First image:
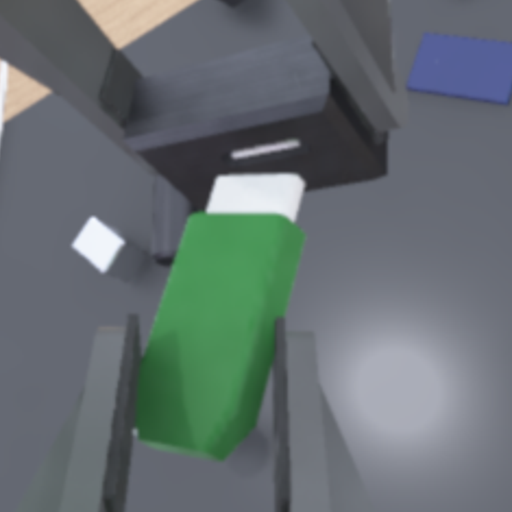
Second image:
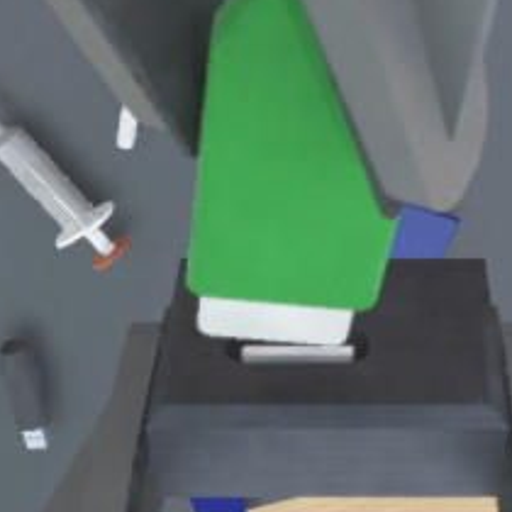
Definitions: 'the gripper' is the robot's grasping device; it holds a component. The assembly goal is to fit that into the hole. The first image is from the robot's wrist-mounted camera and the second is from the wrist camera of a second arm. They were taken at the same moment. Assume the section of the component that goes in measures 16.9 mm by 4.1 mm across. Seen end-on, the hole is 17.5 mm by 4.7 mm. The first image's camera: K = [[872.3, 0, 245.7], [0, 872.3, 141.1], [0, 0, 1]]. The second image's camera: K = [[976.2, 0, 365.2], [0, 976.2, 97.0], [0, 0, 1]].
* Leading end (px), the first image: (260, 180)
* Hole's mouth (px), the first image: (264, 153)
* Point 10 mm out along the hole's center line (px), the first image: (258, 201)
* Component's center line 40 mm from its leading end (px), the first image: (190, 412)
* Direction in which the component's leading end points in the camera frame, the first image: [0.27, -0.85, 0.45]
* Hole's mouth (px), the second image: (297, 346)
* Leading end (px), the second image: (272, 327)
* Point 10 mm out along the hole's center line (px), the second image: (294, 290)
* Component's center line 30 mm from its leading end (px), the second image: (311, 123)
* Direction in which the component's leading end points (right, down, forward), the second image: [-0.18, 0.79, 0.59]
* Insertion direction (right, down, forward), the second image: [0.00, 0.80, 0.60]
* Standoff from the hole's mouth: 8 mm
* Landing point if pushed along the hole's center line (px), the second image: (276, 374)
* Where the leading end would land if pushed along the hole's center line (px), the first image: (265, 139)

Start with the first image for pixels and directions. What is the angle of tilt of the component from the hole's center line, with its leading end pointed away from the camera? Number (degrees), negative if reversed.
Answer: -5

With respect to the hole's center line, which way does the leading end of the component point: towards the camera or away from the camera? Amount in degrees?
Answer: Towards, 5°

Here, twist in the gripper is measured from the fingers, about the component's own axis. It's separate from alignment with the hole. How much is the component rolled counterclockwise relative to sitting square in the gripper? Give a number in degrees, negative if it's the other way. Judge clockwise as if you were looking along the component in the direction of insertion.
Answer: 33

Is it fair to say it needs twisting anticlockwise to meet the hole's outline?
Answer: No

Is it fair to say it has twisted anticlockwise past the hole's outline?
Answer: Yes

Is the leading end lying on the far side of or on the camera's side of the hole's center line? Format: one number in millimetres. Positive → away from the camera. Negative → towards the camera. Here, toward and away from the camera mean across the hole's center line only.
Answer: -5

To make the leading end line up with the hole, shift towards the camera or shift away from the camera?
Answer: Away

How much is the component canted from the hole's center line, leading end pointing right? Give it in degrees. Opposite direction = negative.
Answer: 9

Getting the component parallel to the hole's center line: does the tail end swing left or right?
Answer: Right

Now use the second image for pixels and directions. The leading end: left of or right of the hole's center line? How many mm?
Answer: Left, 3 mm
